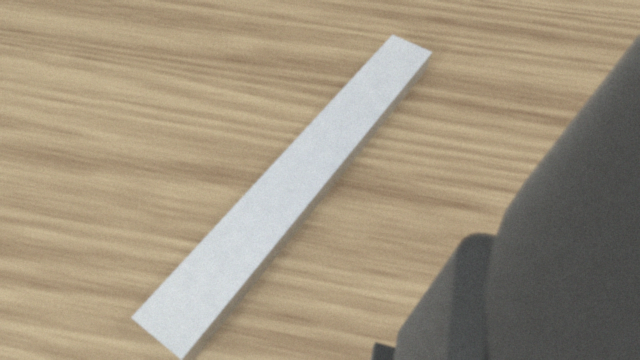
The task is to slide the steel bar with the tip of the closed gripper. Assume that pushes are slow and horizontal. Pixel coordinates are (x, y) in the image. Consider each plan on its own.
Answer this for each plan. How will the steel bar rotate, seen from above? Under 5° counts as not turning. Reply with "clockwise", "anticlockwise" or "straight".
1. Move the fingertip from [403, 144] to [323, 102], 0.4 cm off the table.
anticlockwise
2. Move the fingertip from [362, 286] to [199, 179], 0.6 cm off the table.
clockwise
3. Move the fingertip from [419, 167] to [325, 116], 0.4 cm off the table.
anticlockwise
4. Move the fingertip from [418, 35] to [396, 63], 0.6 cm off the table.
straight
